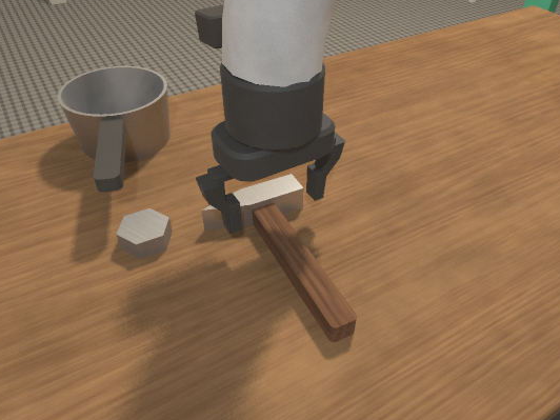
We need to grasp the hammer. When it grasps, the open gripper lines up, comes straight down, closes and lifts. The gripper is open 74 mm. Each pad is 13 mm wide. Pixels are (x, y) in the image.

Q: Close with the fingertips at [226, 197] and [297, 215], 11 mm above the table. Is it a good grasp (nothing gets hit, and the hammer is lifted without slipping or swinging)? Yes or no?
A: Yes
